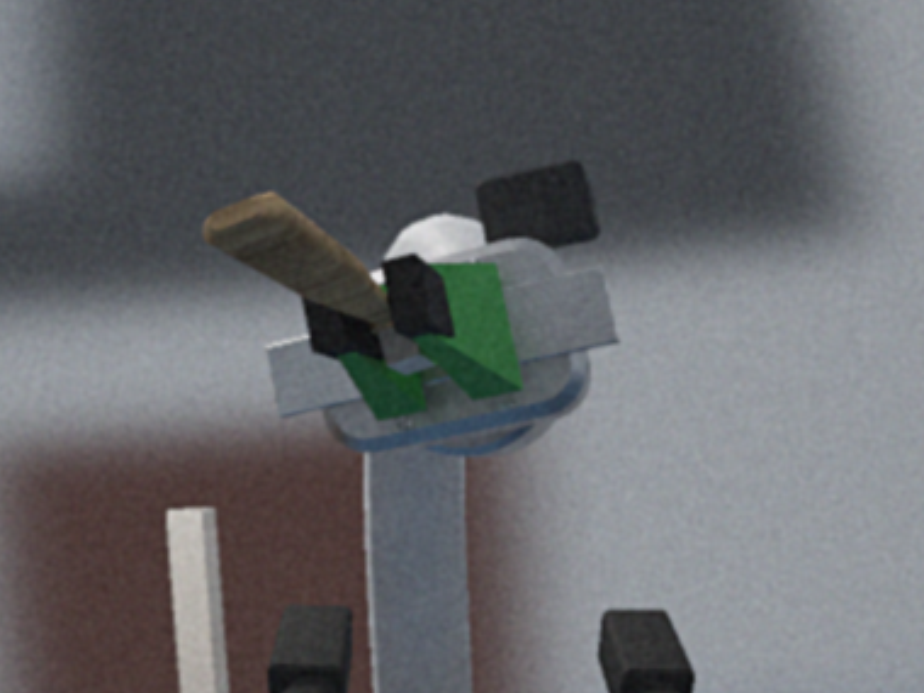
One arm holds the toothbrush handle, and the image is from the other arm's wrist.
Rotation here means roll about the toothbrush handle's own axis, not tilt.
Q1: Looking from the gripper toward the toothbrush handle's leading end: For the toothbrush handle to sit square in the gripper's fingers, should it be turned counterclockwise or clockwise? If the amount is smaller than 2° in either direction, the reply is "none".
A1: counterclockwise
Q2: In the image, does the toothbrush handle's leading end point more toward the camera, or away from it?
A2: toward
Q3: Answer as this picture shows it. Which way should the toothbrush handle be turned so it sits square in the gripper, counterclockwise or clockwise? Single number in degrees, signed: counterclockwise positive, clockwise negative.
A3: -6
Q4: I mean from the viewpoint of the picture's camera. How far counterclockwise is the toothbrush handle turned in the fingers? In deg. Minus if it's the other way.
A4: 6
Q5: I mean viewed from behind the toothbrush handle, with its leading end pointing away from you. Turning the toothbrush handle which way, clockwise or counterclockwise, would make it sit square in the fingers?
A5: counterclockwise
